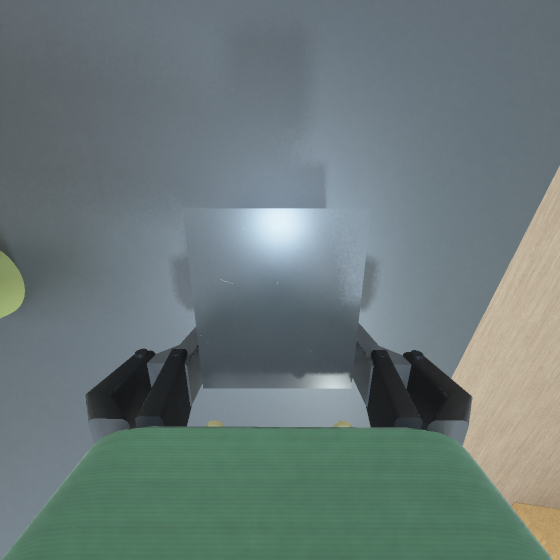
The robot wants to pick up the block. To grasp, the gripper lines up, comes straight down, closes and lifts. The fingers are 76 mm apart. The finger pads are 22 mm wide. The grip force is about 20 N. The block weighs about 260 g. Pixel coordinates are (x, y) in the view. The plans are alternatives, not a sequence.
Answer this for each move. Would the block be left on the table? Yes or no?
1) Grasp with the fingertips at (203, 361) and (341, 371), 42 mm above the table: Yes
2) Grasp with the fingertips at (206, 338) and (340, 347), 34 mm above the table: No
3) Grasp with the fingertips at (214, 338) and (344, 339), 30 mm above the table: No
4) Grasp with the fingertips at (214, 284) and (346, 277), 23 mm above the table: No
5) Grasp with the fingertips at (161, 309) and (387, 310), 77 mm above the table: Yes
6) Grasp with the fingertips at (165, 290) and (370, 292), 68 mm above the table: No
